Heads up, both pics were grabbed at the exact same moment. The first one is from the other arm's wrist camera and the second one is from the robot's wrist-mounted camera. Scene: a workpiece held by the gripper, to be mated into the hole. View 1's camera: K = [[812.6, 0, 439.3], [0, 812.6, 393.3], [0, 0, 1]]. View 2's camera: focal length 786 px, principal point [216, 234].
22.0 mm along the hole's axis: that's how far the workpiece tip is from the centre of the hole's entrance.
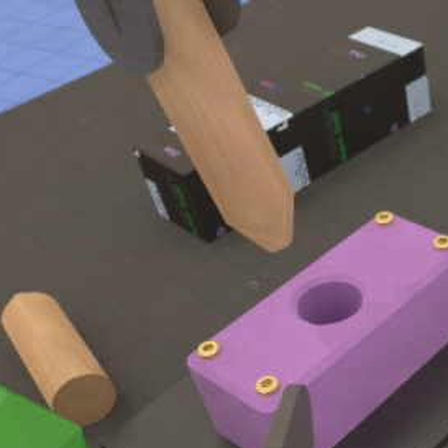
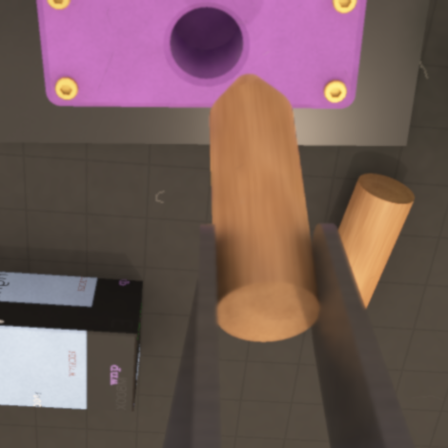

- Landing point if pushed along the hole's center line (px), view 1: [301, 315]

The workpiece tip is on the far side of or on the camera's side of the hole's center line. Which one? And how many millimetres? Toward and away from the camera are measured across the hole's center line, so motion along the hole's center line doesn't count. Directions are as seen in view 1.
Camera's side, 4.0 mm

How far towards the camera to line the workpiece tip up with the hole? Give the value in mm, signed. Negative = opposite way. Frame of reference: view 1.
-4.0
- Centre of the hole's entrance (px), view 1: [328, 298]

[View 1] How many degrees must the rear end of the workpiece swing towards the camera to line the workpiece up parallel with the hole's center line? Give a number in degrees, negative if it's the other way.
14
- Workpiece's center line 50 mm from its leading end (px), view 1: [167, 28]
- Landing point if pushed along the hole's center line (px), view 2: [243, 51]
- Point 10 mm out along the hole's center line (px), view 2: [206, 60]
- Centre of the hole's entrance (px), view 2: [206, 45]
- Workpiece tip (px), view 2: [248, 85]
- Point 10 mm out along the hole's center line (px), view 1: [320, 267]
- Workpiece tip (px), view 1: [280, 244]

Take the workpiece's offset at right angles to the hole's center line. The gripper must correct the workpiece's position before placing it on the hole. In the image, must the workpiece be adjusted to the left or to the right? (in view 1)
To the right

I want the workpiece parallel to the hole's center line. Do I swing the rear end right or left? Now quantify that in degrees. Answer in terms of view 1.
Right, 11°

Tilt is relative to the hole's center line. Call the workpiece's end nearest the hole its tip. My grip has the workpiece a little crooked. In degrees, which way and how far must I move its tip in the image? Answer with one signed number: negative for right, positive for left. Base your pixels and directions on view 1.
11°
